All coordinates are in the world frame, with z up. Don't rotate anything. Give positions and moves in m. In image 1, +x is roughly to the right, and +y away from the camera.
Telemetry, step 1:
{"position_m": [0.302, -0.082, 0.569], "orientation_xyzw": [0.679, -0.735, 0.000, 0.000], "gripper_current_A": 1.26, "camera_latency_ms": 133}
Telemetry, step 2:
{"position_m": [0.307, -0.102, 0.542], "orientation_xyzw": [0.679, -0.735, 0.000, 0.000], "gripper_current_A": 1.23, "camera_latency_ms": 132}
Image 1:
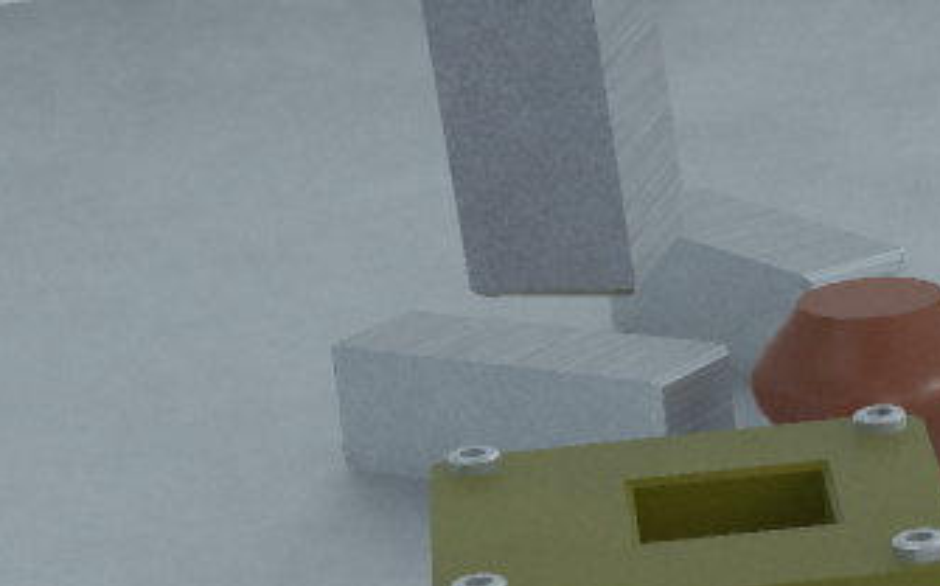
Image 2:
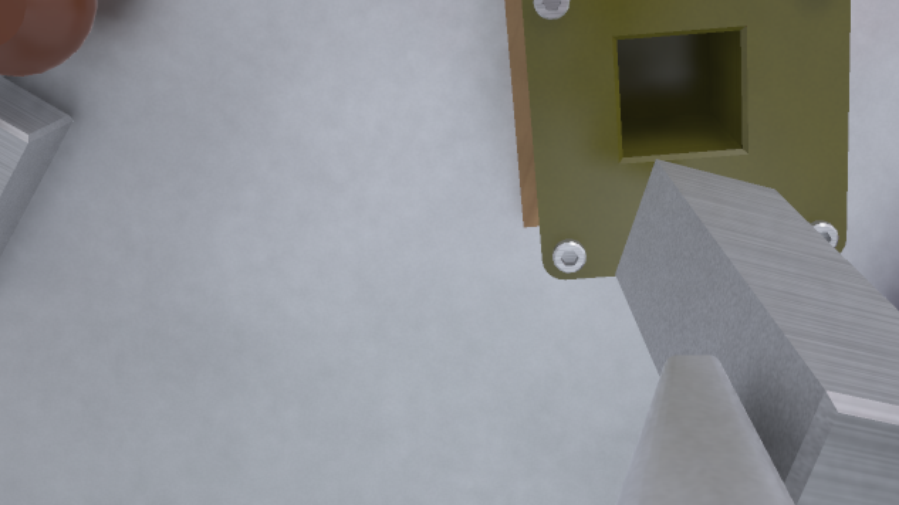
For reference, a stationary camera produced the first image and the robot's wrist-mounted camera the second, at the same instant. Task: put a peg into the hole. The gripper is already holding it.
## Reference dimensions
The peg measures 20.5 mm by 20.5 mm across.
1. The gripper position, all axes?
[0.307, -0.102, 0.542]

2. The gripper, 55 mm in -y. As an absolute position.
[0.307, -0.157, 0.542]

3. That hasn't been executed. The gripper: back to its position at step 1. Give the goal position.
[0.302, -0.082, 0.569]

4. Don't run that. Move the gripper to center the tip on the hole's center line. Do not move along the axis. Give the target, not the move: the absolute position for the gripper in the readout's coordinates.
[0.322, -0.106, 0.542]
